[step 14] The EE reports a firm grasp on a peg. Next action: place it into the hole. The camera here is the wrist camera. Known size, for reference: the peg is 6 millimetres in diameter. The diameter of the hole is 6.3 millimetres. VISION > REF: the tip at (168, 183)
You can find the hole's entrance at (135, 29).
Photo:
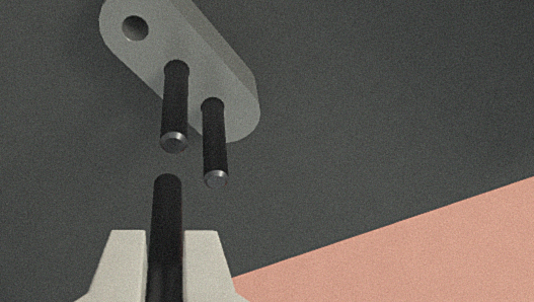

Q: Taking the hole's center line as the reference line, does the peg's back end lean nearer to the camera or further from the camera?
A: nearer
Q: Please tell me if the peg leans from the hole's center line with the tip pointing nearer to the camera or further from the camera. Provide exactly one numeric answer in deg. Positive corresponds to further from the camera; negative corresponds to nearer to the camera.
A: 11
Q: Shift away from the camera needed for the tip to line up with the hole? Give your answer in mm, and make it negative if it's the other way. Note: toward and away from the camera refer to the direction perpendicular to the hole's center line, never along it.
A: -15.0
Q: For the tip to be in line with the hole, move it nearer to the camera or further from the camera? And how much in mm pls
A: 15.0 mm nearer
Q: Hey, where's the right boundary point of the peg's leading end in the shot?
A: (177, 184)
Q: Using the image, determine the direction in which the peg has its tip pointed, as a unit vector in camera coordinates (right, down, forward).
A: [-0.07, -0.61, 0.79]
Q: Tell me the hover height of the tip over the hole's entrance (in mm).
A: 35.1
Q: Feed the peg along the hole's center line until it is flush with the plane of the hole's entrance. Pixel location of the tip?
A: (172, 90)
